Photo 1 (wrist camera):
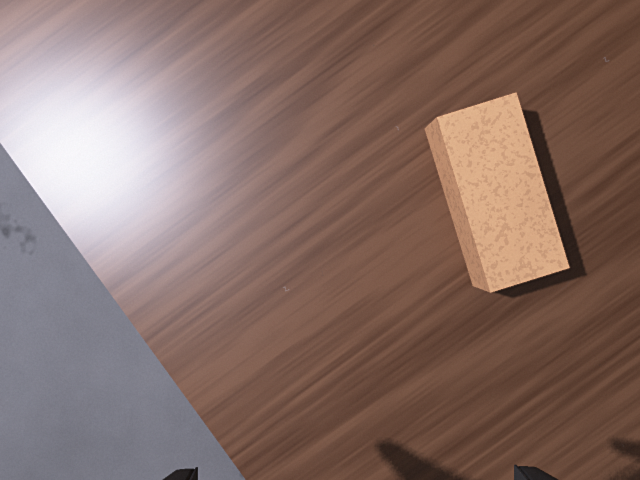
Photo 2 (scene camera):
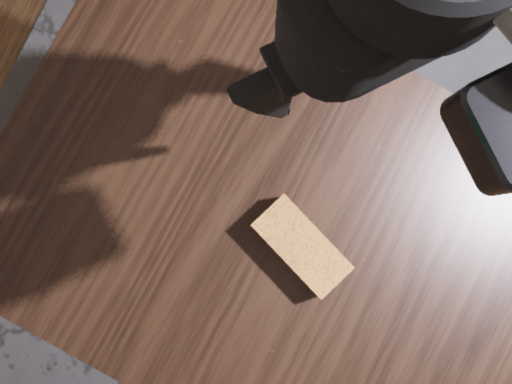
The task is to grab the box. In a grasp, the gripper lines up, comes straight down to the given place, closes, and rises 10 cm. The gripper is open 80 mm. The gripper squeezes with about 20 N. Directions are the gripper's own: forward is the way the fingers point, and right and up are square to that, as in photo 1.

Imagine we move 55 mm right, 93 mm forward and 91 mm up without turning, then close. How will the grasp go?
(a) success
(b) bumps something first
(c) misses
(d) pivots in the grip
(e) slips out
a

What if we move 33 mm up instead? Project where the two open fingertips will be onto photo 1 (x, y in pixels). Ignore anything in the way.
(197, 344) and (514, 342)

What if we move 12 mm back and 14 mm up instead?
(187, 436) and (531, 433)

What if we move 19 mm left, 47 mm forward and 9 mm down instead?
(170, 441) and (410, 440)
